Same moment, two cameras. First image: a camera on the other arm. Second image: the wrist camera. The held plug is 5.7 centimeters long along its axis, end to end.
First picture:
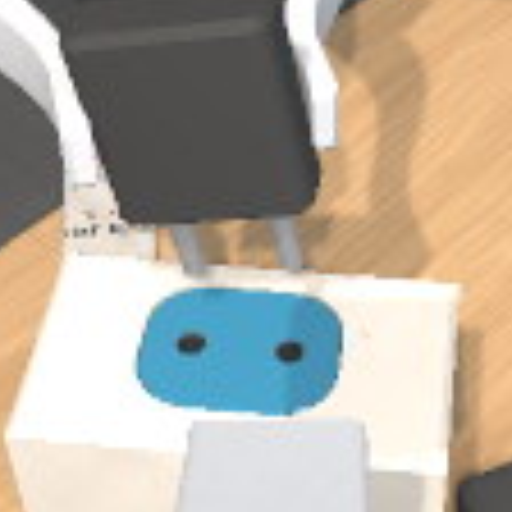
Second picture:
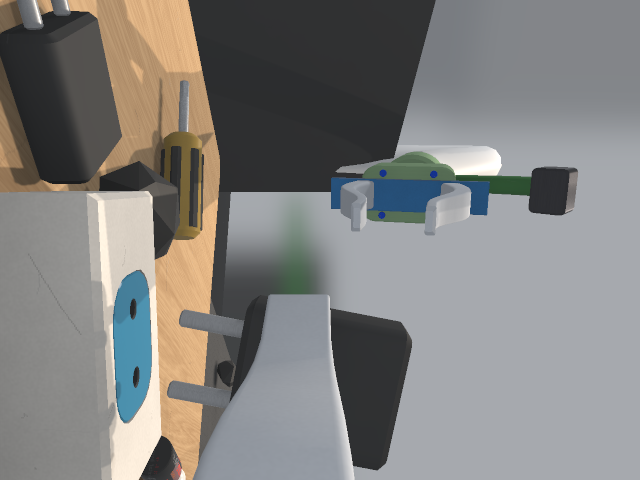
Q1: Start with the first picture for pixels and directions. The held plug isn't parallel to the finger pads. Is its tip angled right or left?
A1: Right
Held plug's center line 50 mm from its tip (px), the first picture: (176, 46)
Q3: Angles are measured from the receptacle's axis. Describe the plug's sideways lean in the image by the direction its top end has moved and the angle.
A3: Left, 10°
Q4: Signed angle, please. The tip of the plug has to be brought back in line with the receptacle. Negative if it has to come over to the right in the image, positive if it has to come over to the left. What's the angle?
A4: 10°
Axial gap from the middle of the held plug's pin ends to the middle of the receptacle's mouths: 13 mm
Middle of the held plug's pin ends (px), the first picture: (244, 268)
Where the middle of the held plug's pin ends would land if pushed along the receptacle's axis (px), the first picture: (247, 313)
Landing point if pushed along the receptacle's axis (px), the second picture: (123, 354)
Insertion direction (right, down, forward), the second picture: [-1.00, 0.01, -0.06]
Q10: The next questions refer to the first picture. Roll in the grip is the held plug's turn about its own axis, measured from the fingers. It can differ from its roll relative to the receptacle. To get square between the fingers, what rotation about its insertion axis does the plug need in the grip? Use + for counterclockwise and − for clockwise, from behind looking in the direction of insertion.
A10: 21°
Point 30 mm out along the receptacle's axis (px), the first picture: (231, 236)
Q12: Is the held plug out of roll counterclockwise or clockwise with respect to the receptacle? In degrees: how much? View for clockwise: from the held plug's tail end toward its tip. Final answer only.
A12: 0 deg
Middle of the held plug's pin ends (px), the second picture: (175, 353)
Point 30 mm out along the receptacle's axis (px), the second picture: (246, 341)
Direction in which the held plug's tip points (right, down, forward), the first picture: [0.19, 0.76, 0.62]
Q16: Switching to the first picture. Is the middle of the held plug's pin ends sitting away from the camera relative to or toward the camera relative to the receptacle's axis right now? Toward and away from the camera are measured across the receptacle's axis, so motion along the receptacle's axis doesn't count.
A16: Away
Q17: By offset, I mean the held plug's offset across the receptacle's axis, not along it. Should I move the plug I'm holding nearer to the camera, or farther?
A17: I should move it nearer.
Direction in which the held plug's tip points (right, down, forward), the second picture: [-0.98, -0.19, -0.01]
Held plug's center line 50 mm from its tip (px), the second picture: (367, 390)
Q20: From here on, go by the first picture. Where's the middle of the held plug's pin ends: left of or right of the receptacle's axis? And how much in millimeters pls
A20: Right, 2 mm
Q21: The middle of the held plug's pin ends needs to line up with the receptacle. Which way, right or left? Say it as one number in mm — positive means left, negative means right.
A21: +2
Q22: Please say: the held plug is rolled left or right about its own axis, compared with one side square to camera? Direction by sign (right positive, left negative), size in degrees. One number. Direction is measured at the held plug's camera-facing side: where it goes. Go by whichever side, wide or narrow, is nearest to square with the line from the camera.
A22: -21
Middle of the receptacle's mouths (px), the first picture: (240, 347)
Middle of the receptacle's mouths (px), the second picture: (134, 343)
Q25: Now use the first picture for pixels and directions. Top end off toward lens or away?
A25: away
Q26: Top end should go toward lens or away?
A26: toward
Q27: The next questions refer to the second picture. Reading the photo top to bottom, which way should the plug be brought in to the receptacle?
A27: Toward the top
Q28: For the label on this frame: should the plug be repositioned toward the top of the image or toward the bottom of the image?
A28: Top
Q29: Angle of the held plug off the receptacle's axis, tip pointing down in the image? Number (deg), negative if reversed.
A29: -12
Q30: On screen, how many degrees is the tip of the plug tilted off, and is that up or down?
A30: 12°, up
